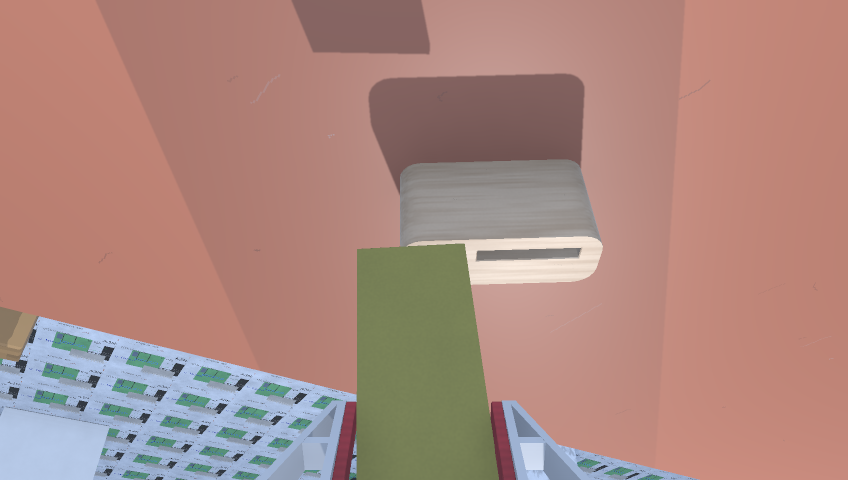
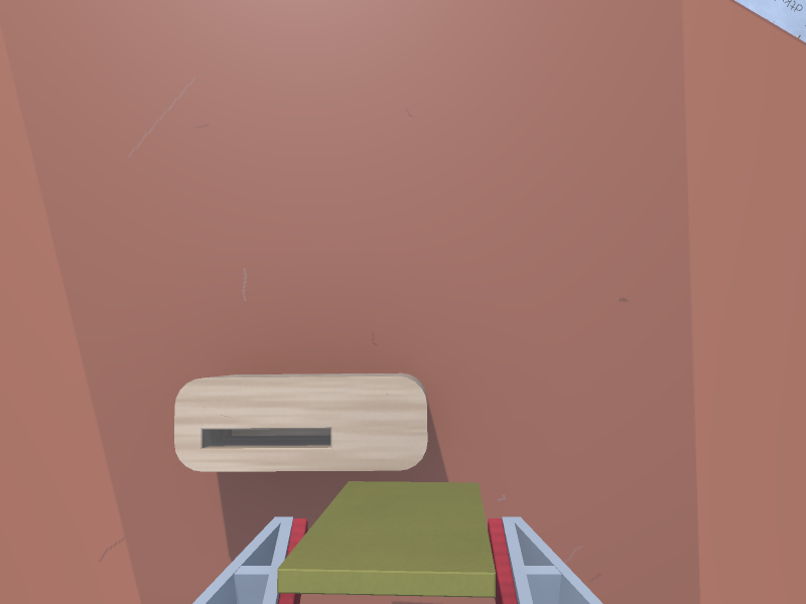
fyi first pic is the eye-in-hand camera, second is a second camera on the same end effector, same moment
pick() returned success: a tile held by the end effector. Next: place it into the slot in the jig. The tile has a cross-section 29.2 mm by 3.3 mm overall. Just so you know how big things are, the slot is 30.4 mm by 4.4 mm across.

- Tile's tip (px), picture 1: (411, 249)
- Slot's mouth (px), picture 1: (528, 254)
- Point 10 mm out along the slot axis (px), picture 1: (533, 282)
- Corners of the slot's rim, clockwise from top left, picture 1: (477, 251), (581, 248), (578, 257), (476, 260)
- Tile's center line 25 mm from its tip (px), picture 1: (416, 327)
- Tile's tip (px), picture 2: (413, 489)
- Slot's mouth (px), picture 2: (266, 438)
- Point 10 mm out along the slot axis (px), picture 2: (257, 443)
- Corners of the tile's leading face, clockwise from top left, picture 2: (348, 481), (478, 482), (478, 497), (348, 495)
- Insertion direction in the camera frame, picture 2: [0.03, 0.07, 1.00]
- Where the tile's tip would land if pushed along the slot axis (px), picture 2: (413, 485)
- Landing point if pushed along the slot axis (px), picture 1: (410, 233)
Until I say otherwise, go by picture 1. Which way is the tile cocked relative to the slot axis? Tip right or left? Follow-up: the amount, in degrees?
2° left
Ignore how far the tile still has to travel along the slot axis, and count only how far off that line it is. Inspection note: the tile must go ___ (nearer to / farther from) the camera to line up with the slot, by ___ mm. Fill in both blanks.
Farther from, 14.8 mm
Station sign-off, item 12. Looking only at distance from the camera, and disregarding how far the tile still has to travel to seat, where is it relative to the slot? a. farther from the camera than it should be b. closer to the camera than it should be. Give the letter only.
b
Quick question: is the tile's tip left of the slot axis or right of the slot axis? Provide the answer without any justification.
Left
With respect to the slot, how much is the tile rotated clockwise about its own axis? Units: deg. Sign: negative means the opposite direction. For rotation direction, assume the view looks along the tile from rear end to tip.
1
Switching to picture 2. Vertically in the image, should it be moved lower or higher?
Higher
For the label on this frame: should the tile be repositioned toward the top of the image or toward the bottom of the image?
Top
